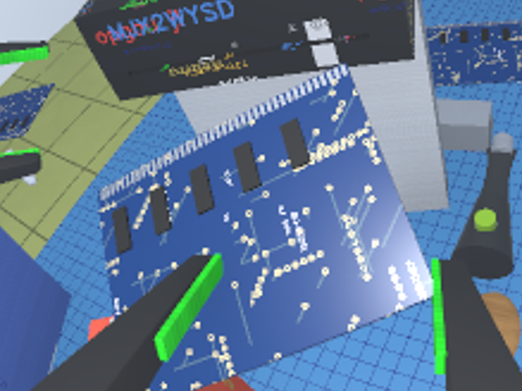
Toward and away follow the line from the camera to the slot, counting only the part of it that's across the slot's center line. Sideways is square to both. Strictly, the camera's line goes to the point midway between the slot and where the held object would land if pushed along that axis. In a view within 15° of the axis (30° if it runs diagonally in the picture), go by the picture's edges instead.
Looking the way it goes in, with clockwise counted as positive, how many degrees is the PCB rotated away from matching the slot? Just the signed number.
-8
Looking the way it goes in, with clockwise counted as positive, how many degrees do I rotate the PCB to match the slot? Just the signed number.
+8
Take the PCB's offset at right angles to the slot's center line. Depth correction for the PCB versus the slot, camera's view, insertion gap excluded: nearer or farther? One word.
nearer
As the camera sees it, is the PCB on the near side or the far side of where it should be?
the far side
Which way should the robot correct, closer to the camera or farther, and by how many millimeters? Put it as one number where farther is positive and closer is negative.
-3 mm
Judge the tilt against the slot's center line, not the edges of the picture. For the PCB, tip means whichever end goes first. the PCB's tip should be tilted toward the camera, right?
no
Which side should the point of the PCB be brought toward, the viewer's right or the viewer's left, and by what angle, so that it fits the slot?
The viewer's right, 25°
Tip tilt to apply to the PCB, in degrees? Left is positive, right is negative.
-25°
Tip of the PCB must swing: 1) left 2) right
2
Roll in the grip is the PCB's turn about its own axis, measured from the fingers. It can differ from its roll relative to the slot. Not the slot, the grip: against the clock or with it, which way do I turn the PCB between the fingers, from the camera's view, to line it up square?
with
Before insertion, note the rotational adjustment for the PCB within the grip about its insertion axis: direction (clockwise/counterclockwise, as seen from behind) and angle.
Clockwise, 13°
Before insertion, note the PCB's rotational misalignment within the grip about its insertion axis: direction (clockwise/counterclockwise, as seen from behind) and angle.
Counterclockwise, 13°
